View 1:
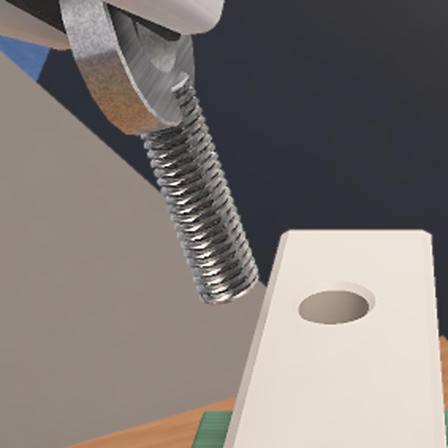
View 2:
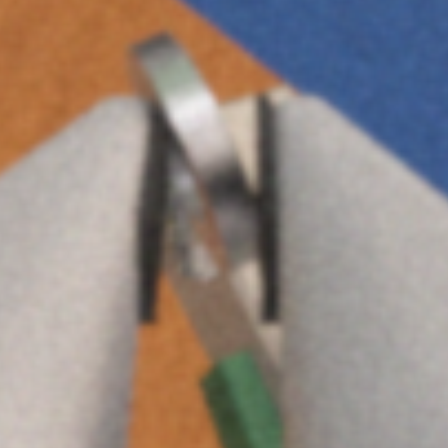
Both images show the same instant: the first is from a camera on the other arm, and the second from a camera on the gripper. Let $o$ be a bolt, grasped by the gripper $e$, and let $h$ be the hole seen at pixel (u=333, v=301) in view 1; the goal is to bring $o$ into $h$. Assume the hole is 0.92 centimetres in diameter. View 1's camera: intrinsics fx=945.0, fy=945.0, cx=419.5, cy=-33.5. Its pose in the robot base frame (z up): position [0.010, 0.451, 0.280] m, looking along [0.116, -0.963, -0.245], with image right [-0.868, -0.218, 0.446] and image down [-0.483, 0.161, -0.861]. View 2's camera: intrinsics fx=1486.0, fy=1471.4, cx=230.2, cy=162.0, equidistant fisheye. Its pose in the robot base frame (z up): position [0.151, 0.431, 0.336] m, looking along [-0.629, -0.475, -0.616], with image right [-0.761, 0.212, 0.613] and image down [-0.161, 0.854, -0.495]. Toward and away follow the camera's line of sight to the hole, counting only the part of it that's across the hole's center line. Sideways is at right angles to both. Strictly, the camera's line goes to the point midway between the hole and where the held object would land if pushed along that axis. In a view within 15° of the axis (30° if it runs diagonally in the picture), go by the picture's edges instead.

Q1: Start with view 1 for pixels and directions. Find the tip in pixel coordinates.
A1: (230, 286)

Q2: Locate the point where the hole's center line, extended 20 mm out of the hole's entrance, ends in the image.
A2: (332, 155)

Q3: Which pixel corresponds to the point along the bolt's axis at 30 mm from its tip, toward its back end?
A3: (154, 76)

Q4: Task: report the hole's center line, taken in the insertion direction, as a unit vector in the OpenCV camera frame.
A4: [-0.01, 0.99, 0.17]

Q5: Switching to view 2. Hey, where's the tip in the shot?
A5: (201, 252)

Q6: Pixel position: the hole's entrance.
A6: (279, 229)

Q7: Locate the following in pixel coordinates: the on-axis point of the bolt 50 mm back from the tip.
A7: (192, 113)

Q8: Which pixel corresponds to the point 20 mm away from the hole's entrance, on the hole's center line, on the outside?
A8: (315, 156)

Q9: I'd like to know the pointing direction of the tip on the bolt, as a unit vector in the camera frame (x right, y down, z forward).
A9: [0.00, 0.35, 0.94]

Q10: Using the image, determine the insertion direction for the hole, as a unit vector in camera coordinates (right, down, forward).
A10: [-0.21, 0.51, 0.83]

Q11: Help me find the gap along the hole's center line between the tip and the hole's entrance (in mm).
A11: 2.4 mm

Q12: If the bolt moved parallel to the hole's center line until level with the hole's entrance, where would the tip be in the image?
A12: (197, 260)

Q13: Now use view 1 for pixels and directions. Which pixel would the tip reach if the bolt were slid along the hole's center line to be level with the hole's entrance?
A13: (230, 304)

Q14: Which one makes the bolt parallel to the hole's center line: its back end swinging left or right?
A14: right

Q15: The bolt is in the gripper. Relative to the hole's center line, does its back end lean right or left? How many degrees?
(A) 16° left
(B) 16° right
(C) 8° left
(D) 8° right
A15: A

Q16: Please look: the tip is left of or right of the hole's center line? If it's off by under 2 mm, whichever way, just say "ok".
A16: left

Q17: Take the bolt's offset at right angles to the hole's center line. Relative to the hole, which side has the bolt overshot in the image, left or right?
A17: Left
